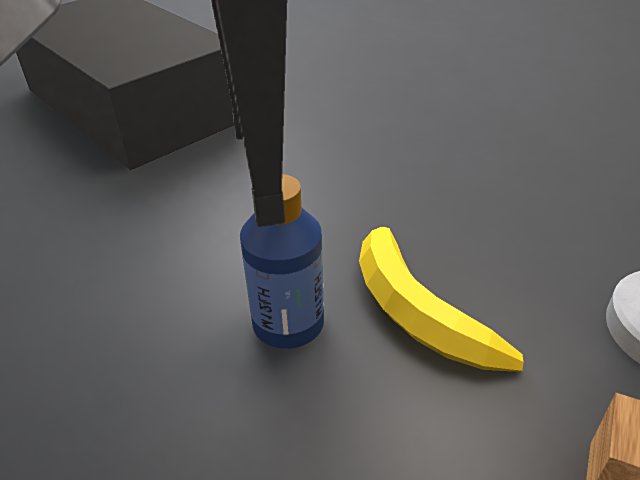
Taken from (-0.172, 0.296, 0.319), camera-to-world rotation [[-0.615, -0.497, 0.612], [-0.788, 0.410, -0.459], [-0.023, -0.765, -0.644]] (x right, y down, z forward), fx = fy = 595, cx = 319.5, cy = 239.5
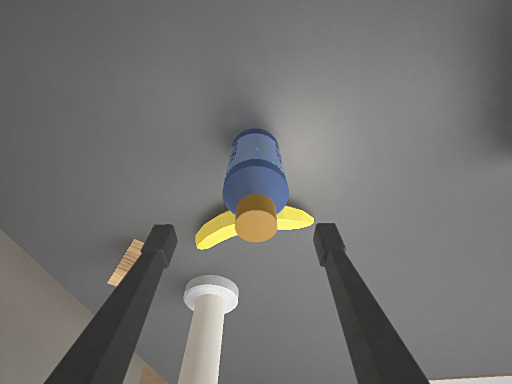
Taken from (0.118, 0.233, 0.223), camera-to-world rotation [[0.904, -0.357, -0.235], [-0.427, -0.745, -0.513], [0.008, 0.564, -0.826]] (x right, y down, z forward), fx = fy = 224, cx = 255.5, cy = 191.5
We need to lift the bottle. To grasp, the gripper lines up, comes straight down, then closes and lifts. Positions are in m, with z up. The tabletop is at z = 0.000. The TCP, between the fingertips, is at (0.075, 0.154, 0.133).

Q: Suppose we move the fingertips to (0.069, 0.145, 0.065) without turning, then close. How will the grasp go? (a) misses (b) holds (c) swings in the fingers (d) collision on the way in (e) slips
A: b

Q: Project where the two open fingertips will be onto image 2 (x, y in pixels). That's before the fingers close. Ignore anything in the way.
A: (200, 184) and (293, 183)
